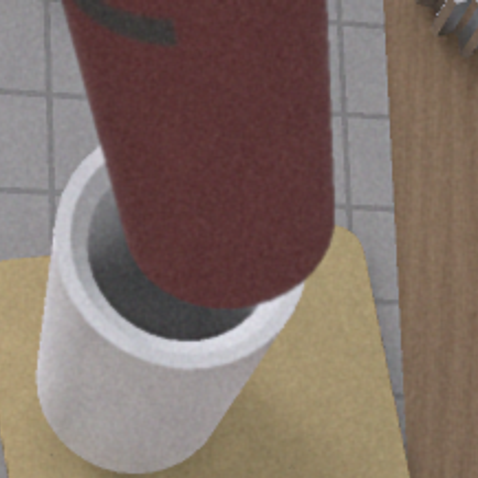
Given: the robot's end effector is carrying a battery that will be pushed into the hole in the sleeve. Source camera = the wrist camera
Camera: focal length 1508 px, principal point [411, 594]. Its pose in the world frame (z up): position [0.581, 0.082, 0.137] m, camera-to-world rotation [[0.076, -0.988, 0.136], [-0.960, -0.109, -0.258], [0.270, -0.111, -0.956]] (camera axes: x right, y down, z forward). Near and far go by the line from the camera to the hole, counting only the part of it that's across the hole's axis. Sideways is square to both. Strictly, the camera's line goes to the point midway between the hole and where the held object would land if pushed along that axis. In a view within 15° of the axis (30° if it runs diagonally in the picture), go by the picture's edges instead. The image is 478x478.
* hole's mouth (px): [184, 245]
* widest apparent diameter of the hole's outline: 193 px
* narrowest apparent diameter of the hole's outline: 176 px
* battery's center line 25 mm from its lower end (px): [204, 48]

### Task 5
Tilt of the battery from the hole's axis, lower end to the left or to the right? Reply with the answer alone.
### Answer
right

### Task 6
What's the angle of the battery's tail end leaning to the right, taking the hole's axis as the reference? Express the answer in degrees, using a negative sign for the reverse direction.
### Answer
-18
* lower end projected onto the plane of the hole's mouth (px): [197, 293]

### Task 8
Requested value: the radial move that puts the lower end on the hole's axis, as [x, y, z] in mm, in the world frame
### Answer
[5.4, 2.1, 0.0]

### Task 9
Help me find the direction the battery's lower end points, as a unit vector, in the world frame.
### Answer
[-0.21, -0.26, -0.94]

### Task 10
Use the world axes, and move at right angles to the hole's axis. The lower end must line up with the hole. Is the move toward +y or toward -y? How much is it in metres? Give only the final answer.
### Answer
+y, 0.0021 m

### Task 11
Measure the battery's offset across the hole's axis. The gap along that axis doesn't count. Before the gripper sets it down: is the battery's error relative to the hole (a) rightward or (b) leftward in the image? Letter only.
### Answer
a

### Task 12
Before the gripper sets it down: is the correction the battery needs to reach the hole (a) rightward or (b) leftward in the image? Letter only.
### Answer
b
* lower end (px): [230, 219]
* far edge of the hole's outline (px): [217, 163]

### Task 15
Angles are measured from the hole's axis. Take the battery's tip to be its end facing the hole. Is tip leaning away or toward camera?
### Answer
toward

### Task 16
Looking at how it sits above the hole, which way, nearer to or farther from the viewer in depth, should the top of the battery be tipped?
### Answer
Toward the viewer

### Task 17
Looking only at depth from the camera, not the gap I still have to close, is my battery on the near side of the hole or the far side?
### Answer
It's on the near side.

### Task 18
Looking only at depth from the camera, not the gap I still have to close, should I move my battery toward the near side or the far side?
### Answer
Toward the far side.
